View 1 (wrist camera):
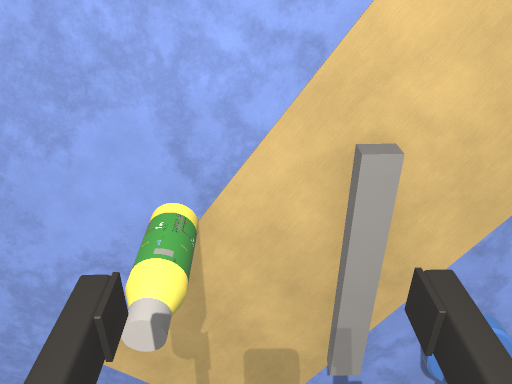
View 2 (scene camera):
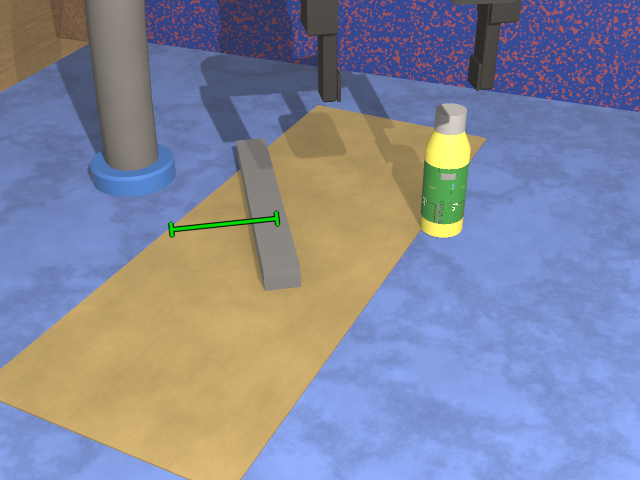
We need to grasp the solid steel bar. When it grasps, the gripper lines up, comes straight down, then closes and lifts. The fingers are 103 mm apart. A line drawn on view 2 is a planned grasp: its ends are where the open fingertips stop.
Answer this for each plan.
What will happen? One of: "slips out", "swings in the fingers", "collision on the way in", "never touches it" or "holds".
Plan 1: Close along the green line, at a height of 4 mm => collision on the way in
